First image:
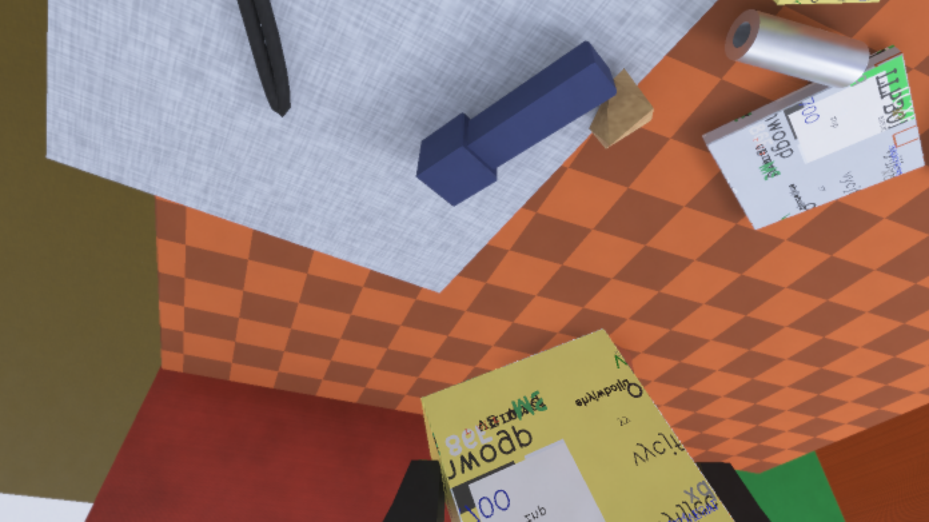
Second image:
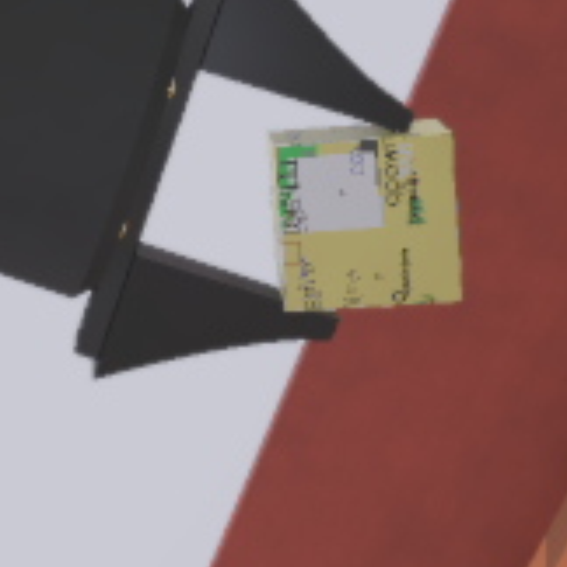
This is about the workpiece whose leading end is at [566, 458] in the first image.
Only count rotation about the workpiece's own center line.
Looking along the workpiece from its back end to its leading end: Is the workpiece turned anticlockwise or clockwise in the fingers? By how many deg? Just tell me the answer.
Clockwise, 23°
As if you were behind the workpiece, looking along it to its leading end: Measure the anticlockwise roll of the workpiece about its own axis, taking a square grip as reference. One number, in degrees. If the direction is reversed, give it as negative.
-23
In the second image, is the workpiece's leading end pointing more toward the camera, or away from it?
Toward
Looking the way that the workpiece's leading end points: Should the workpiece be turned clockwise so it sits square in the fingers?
No
